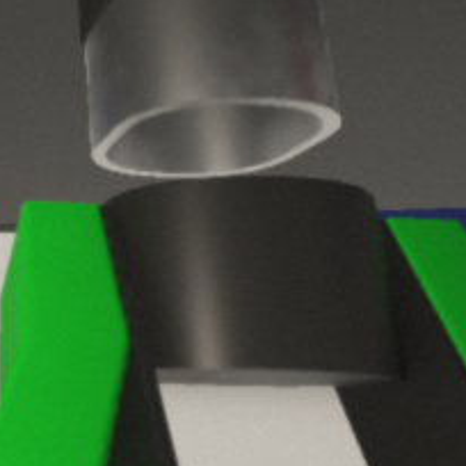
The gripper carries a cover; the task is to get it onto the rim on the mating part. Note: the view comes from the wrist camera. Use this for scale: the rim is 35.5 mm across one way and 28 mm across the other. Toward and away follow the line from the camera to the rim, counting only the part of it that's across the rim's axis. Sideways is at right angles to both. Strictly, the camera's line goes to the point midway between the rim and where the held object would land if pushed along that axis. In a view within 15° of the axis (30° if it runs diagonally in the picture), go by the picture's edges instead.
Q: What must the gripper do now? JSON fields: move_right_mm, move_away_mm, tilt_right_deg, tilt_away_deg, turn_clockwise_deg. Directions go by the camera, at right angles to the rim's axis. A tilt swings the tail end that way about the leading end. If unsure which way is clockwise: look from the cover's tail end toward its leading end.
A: {"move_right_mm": 0.0, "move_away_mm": 0.0, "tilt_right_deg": 0, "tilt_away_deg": 0, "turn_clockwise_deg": 0}

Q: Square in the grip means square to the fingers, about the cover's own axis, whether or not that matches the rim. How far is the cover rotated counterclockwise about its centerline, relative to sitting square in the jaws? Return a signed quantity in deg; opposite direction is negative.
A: 0

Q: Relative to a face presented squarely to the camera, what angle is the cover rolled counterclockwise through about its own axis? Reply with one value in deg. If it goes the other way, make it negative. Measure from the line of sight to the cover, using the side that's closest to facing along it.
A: -24

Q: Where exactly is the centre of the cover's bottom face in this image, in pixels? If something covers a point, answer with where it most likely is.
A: (215, 214)

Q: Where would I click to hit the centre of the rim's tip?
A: (207, 143)

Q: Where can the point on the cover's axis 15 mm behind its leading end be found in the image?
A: (228, 332)

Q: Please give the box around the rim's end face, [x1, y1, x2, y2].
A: [92, 97, 341, 177]

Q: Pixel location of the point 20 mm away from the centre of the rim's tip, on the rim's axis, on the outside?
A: (223, 293)

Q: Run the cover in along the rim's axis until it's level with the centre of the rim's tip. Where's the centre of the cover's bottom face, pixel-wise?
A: (207, 143)

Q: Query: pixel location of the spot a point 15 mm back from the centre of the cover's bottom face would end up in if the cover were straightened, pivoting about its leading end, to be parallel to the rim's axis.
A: (228, 332)

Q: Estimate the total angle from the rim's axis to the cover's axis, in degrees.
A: 0
